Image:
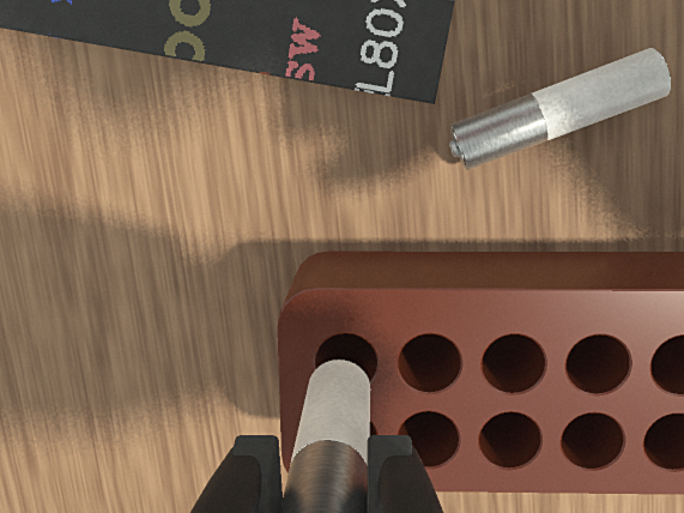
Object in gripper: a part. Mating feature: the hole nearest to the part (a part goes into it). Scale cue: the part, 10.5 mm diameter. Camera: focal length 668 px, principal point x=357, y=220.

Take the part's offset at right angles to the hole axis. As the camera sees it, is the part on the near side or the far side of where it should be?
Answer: the near side
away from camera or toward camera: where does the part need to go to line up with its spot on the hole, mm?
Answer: away from camera, 2.4 mm
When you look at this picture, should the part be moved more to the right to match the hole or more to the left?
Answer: right
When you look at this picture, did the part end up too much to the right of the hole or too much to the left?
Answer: left
